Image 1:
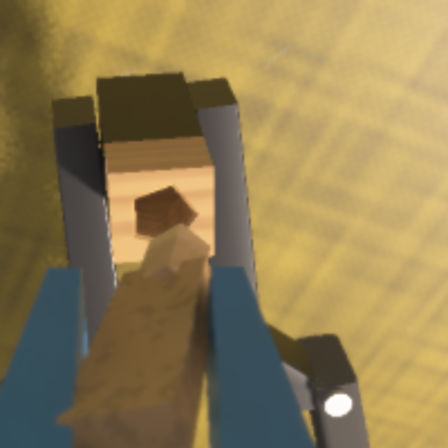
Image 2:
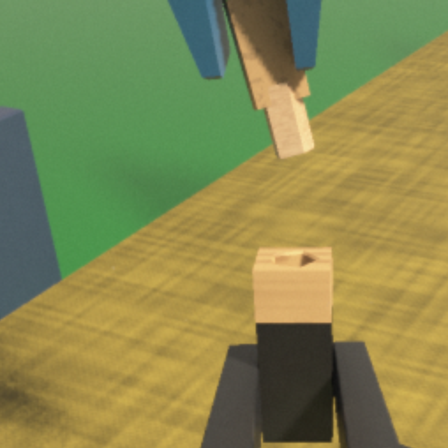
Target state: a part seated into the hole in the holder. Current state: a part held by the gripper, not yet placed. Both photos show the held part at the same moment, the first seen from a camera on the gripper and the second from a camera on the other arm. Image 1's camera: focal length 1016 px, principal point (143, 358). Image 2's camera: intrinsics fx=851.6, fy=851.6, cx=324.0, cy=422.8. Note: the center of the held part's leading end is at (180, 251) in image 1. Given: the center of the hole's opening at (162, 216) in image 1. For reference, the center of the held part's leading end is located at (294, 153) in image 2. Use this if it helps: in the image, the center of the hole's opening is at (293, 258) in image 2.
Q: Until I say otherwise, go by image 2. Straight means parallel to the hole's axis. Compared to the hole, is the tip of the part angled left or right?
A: Right.
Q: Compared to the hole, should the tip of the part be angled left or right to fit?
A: Left.
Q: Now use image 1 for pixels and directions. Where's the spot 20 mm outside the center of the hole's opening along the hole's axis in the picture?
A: (178, 296)
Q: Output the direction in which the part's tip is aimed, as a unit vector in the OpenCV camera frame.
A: [0.16, -0.51, 0.85]
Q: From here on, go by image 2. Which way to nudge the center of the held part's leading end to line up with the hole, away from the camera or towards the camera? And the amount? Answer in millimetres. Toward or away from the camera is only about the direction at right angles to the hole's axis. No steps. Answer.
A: towards, 4.5 mm
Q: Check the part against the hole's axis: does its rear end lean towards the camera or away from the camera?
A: away
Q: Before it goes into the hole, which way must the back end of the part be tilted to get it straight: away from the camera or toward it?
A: The back end must be tilted 6.1° toward the camera.
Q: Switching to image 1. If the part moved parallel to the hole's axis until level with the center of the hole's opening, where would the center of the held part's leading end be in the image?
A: (165, 184)
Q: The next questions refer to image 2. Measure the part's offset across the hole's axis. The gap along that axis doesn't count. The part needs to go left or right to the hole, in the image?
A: Left
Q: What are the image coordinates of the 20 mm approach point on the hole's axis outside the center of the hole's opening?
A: (289, 144)
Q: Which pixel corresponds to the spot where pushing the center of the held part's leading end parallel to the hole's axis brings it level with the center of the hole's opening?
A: (297, 250)
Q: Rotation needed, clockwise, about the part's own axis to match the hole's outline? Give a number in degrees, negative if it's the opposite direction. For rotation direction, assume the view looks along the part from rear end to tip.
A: 14.4
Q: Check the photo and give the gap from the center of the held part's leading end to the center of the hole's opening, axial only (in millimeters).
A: 17.6 mm
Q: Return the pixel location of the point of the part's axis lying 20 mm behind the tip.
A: (263, 32)
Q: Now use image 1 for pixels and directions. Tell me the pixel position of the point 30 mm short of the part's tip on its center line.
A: (138, 389)
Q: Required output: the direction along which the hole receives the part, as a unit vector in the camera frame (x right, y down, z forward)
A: [-0.08, -0.58, 0.81]
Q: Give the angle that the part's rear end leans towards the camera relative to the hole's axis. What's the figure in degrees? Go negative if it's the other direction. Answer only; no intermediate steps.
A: 7.4
